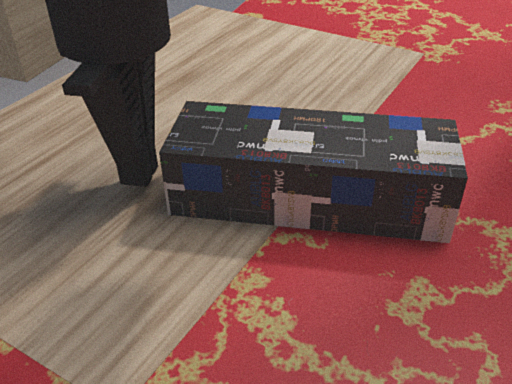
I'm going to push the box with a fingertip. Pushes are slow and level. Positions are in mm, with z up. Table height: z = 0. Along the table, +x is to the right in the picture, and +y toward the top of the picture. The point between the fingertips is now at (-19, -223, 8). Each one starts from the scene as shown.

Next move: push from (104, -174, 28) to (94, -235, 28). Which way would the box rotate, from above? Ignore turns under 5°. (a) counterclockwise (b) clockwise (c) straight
b

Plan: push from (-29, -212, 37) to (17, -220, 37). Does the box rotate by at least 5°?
No.
